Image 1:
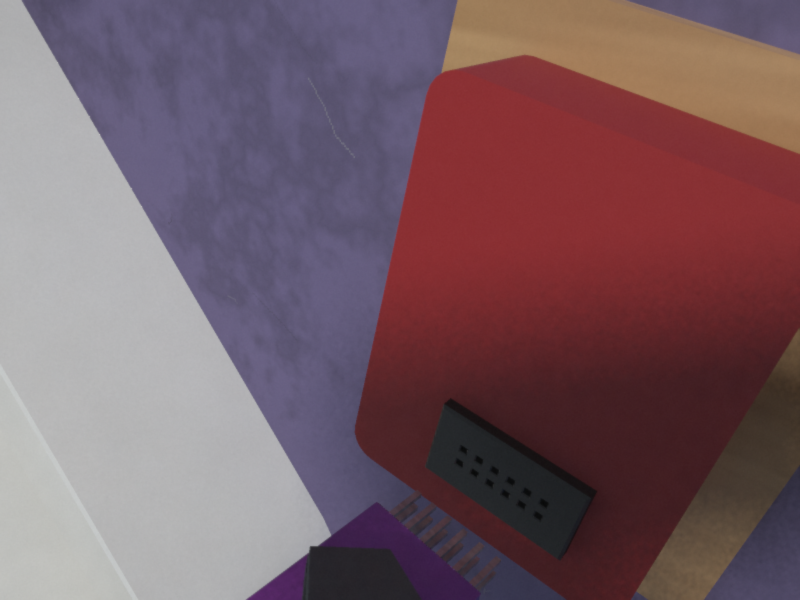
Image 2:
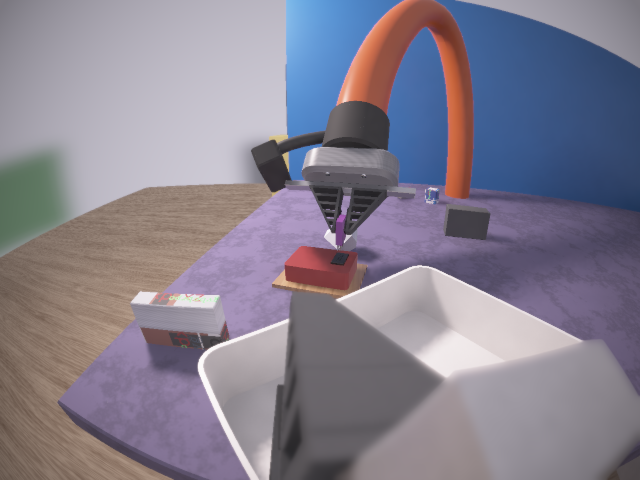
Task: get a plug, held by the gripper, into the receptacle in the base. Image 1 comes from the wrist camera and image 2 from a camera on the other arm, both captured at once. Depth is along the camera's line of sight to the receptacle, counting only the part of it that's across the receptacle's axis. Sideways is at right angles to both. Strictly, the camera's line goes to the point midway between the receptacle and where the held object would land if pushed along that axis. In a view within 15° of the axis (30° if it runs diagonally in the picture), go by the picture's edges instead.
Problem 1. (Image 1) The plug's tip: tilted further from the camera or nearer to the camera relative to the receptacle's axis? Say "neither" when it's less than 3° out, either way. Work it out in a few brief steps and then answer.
If it were straight, the plug would be seen about 51° from end-on
It's seen about 55° from end-on
Its back end leans 55 - 51 = 4° further from the camera, so its tip points nearer to the camera
=> nearer
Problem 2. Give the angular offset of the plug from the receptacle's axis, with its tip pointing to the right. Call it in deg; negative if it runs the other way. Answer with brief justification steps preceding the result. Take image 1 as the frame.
Tip at (455, 532)
10 mm back along its center line: (400, 579)
If it were straight, that would be at (408, 583)
The difference has a component of 7.8 px to the left
At about 9.11 px/mm, that's 7.8 / 9.11 = 0.9 mm
Its back end leans asin(0.9 / 10) = 5° that way, so its tip points to the right
=> 5
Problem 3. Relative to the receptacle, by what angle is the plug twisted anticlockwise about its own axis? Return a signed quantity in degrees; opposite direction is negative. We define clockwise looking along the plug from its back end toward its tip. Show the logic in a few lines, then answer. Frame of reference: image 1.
Across its tip, its midline runs from (415, 498) to (498, 568)
Matched to the receptacle, that would run from (415, 497) to (497, 568)
So it's rolled about 1° anticlockwise
=> 1
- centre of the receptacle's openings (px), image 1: (499, 482)
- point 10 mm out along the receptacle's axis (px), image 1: (460, 525)
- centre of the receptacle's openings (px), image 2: (340, 257)
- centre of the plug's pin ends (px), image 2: (340, 247)
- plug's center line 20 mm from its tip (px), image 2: (341, 228)
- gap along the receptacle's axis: 11.2 mm
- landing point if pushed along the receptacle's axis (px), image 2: (340, 257)
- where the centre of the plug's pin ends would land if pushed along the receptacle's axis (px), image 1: (499, 483)
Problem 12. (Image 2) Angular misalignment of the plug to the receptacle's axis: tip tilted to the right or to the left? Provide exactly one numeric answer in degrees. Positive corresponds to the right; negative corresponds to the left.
-1
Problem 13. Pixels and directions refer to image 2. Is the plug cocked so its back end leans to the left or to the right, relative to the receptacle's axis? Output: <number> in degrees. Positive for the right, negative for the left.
1
